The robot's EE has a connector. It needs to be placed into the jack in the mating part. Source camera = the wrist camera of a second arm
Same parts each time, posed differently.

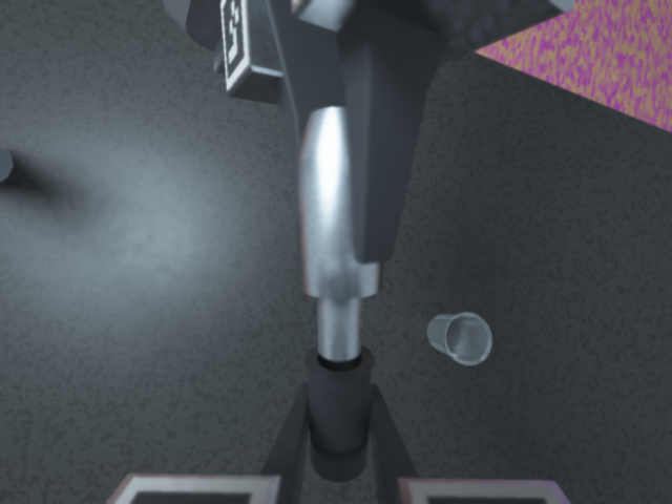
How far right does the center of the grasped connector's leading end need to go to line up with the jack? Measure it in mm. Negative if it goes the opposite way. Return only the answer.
0.0
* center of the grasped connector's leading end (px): (339, 354)
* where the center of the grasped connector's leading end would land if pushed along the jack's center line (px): (339, 357)
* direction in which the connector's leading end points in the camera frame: [0.00, 0.98, 0.21]
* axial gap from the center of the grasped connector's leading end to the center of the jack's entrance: 0.7 mm

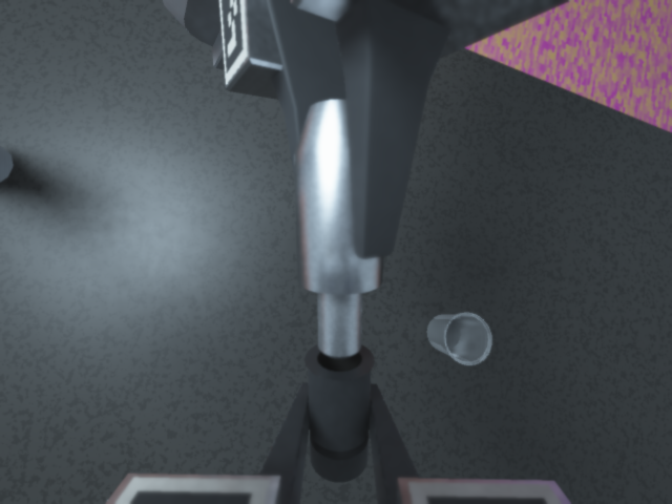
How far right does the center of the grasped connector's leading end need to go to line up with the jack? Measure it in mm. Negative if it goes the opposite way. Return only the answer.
0.0
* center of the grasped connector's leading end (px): (339, 350)
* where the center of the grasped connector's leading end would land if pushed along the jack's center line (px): (339, 358)
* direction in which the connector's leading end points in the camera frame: [0.00, 0.98, 0.22]
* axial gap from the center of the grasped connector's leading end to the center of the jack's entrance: 1.6 mm

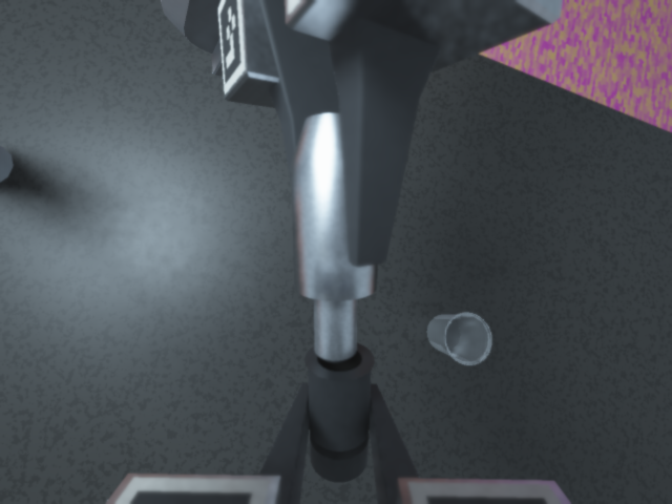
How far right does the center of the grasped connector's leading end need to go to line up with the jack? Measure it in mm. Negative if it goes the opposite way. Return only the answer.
0.8
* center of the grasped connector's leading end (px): (335, 354)
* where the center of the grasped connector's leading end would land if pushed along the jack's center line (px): (335, 354)
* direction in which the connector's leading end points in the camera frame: [0.00, 0.98, 0.22]
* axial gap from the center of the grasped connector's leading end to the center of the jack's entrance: 0.1 mm

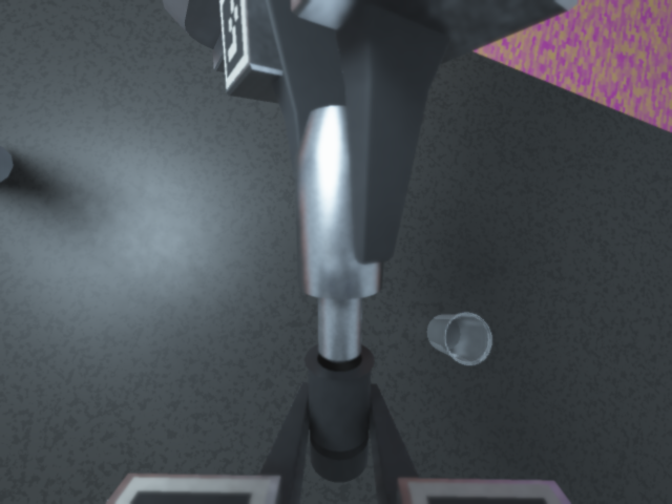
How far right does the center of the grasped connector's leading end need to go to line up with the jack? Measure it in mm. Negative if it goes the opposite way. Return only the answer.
0.0
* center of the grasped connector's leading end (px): (339, 354)
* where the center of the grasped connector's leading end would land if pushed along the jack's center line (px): (339, 358)
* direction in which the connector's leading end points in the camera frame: [0.00, 0.98, 0.22]
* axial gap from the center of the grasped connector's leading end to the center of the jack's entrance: 0.8 mm

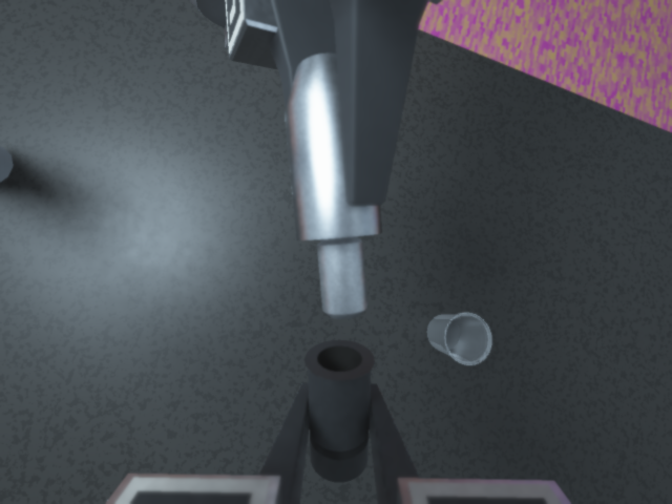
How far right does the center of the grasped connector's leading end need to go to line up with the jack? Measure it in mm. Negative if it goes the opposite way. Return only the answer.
-1.1
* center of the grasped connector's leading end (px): (345, 314)
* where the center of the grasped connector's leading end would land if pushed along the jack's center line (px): (345, 360)
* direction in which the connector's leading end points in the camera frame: [0.08, 0.99, 0.08]
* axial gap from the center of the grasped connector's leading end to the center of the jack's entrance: 9.4 mm

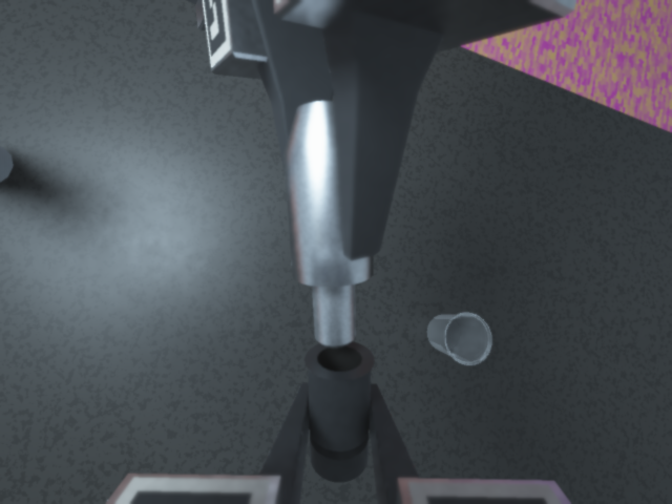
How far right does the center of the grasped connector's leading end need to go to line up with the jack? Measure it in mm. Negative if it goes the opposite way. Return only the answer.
0.8
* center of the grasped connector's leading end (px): (335, 340)
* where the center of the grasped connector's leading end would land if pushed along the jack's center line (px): (335, 349)
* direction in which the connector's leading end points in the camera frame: [0.03, 0.97, 0.24]
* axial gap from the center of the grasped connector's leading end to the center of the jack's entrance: 2.1 mm

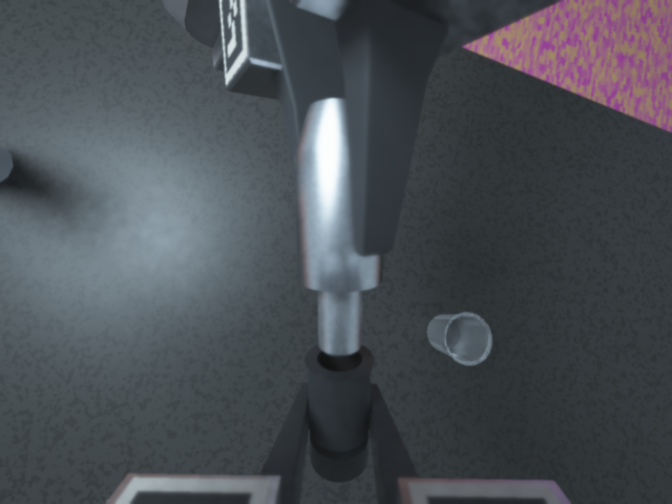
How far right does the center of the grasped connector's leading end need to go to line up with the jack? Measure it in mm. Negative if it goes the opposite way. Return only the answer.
-0.1
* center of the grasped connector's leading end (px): (339, 348)
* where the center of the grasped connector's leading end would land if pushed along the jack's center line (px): (339, 357)
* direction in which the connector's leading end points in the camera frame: [0.00, 0.98, 0.21]
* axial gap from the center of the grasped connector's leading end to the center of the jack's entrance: 1.9 mm
